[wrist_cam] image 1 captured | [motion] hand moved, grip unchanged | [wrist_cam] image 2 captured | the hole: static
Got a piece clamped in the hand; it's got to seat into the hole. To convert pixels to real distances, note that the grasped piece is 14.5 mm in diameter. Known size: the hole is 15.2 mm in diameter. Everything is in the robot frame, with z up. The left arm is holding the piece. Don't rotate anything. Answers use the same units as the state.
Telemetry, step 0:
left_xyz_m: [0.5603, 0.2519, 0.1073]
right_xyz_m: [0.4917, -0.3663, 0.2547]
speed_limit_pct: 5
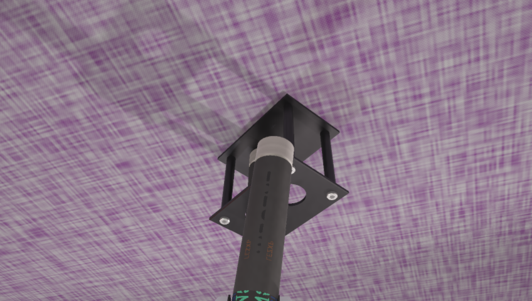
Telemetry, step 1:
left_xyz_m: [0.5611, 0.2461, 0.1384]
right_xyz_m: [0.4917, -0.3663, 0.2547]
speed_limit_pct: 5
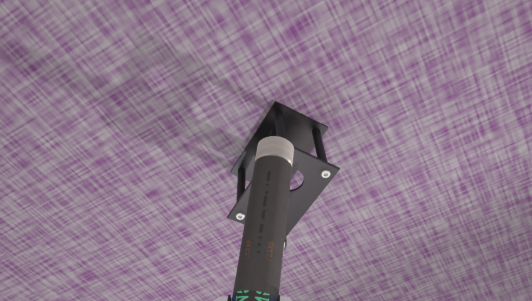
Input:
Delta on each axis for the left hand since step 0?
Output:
[0.0008, -0.0058, 0.0311]
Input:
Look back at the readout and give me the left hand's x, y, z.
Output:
[0.5611, 0.2461, 0.1384]
